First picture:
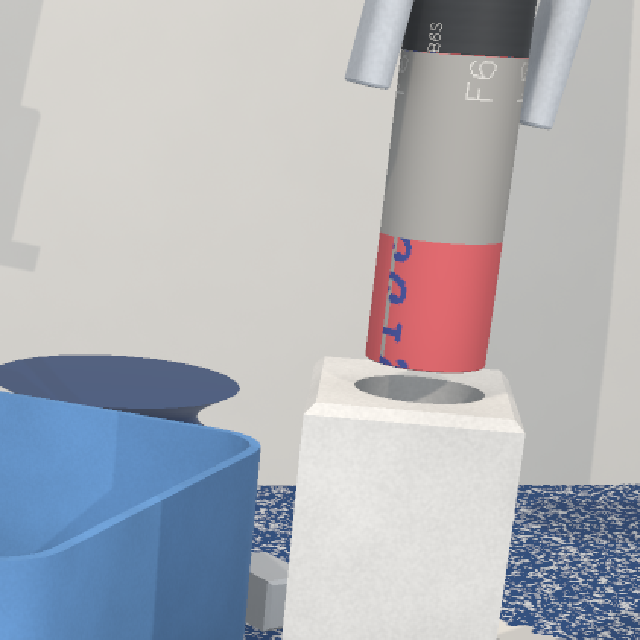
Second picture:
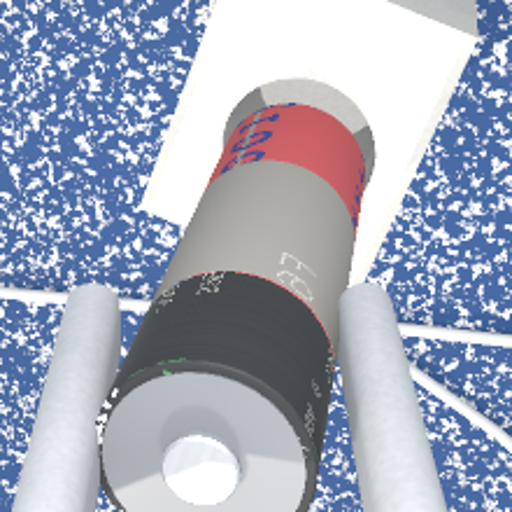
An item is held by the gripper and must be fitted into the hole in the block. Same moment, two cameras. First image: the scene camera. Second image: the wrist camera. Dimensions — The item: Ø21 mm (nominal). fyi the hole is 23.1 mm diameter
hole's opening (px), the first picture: (419, 389)
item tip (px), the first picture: (424, 361)
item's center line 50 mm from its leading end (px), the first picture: (462, 68)
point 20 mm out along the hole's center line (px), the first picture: (432, 277)
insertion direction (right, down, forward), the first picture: [-0.05, 0.95, 0.32]
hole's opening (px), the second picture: (297, 151)
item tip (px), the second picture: (293, 170)
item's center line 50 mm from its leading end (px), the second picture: (237, 349)
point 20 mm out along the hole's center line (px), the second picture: (279, 205)
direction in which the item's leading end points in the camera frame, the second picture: [0.18, -0.32, 0.93]
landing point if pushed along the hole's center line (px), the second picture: (297, 157)
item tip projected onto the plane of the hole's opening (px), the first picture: (421, 390)
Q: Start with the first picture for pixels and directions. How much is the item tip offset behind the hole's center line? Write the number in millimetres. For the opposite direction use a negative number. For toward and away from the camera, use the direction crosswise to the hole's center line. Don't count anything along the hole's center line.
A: -0.9
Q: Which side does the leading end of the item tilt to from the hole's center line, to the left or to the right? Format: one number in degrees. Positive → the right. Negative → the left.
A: -1
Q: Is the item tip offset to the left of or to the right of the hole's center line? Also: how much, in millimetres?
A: right, 0.4 mm
